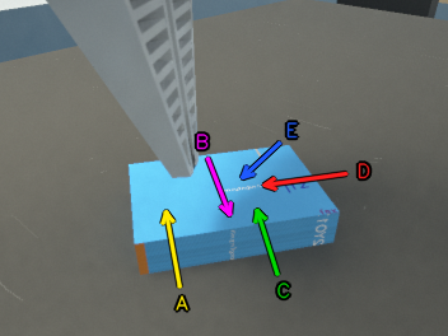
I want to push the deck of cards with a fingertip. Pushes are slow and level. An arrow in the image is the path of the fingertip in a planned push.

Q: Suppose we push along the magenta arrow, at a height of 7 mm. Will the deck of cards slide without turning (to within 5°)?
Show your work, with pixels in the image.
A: The push goes from (207, 158) to (229, 214).
In the image, it goes mostly down.
The center of mass is at (224, 200).
The push's line passes through the center of mass.
Pushing down, through the center of mass, slides it with almost no turn.
Answer: Yes.
